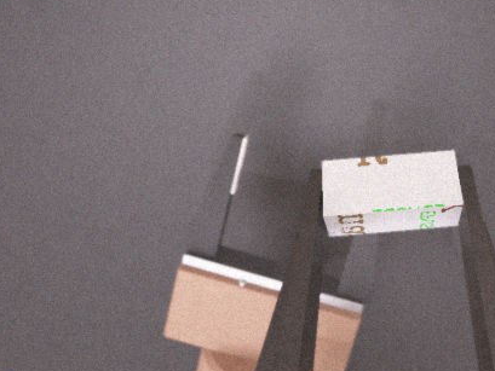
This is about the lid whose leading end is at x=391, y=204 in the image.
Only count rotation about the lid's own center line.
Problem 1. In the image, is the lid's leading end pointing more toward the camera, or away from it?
Away

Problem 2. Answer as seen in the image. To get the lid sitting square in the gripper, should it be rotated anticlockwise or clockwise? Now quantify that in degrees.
3.6° clockwise

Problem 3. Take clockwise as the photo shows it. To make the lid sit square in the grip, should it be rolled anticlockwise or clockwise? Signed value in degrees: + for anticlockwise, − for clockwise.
-3.6
